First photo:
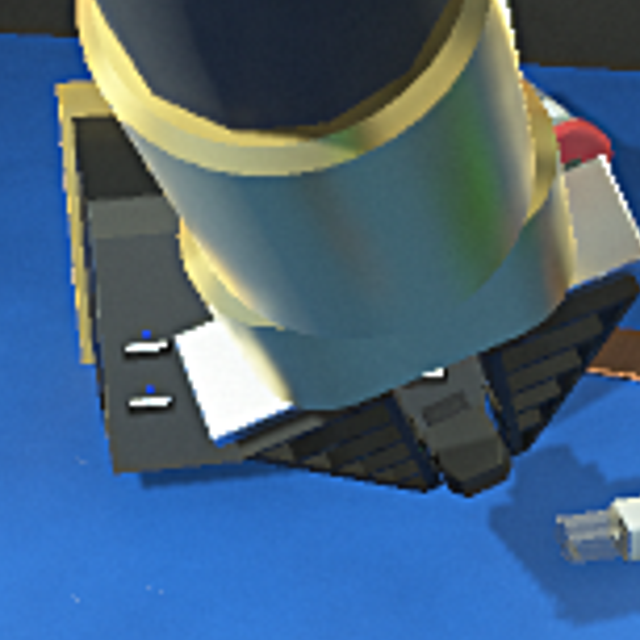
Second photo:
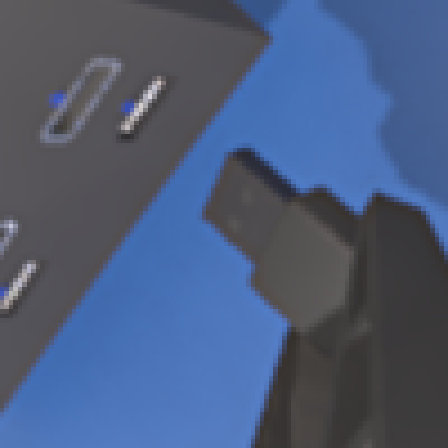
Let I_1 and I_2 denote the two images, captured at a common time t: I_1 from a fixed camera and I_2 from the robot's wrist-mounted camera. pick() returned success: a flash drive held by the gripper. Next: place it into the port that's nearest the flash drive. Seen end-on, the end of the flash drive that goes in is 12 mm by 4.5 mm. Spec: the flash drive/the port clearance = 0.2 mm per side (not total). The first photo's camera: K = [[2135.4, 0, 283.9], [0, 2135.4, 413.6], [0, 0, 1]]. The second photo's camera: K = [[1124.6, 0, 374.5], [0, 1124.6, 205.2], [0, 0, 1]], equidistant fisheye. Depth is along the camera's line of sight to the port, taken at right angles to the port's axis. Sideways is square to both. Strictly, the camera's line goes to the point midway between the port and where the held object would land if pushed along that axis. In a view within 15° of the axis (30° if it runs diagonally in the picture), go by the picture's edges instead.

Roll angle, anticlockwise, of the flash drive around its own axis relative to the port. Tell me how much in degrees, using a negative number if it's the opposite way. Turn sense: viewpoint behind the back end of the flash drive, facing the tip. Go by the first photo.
19.9

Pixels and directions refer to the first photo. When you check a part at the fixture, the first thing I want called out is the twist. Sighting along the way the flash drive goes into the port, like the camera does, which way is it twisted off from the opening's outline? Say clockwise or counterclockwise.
counterclockwise

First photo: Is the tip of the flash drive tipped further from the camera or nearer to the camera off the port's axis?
Nearer

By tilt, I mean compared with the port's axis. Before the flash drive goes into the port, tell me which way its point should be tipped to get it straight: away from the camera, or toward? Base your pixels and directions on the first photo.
Away
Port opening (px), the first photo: [425, 379]
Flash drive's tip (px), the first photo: [443, 405]
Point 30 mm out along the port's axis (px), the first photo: [449, 435]
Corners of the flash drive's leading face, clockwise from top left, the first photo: [419, 408], [461, 389], [467, 402], [425, 421]
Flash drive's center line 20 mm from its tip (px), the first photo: [465, 445]
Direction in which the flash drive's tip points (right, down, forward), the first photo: [-0.21, -0.50, 0.84]
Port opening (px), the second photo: [148, 108]
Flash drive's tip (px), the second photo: [222, 180]
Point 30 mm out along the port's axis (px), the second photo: [283, 247]
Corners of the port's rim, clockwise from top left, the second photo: [162, 74], [180, 77], [134, 141], [115, 140]
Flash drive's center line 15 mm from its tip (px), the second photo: [299, 248]
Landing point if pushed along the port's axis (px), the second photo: [147, 102]
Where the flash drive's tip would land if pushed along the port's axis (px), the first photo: [429, 374]

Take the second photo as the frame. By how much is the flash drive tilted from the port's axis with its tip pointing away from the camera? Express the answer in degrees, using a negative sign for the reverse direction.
0.3
